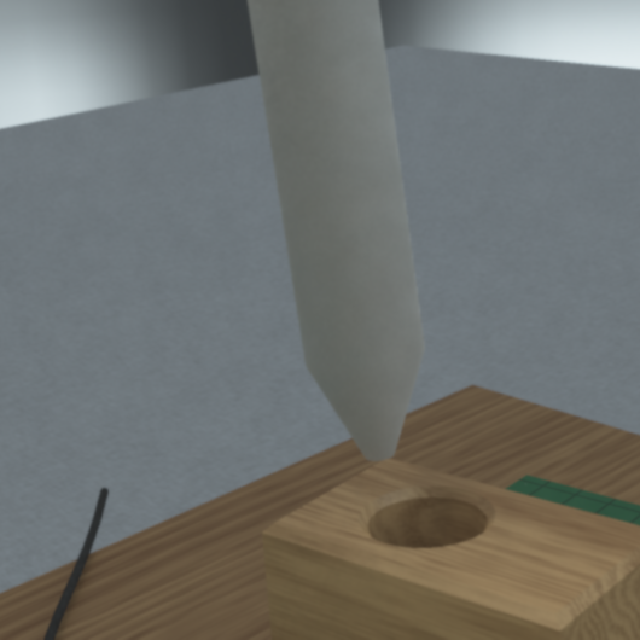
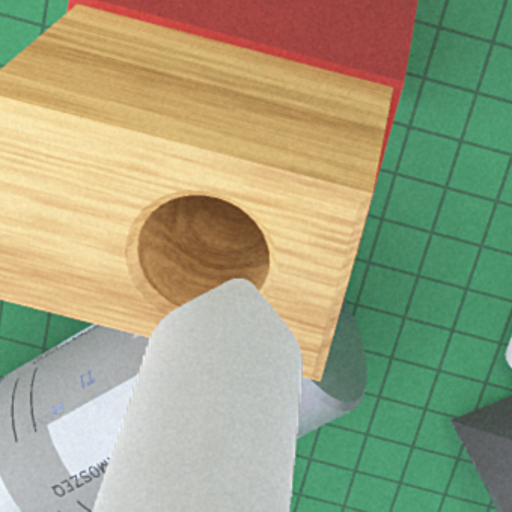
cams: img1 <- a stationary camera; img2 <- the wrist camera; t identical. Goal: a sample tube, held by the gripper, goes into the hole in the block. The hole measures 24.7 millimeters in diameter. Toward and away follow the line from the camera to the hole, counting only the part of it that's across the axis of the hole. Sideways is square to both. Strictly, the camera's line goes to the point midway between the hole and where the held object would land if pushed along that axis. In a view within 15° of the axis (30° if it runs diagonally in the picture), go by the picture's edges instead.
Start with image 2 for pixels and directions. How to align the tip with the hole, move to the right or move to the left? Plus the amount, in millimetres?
Left, 8.5 mm
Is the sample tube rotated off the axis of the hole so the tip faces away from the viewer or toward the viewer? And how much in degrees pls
Away, 2°
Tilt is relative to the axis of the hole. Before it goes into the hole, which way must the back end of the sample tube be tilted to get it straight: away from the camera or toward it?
The back end must be tilted 2° away from the camera.
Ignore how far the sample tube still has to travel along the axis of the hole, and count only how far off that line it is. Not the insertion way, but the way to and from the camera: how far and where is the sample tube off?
4.4 mm too close to the camera
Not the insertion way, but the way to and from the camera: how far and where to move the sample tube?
4.4 mm farther from the camera
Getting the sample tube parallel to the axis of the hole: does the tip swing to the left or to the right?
Right
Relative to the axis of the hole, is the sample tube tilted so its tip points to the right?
No
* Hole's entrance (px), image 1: [427, 515]
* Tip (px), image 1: [379, 455]
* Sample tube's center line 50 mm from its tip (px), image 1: [345, 219]
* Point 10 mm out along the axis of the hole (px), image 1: [424, 471]
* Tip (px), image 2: [239, 293]
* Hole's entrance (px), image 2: [201, 260]
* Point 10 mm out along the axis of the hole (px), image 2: [188, 287]
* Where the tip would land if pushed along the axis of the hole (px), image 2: [252, 258]
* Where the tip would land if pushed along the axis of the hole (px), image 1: [383, 511]
